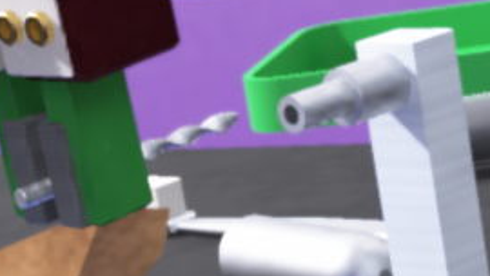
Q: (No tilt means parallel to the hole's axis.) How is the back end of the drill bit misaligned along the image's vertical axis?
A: Tilted down
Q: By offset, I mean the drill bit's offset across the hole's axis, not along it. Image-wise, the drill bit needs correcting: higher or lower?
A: Lower
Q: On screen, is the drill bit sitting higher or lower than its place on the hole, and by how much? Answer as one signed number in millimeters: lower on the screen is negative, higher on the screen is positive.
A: +2.6 mm
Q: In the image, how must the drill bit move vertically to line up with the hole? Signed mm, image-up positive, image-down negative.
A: -2.6 mm
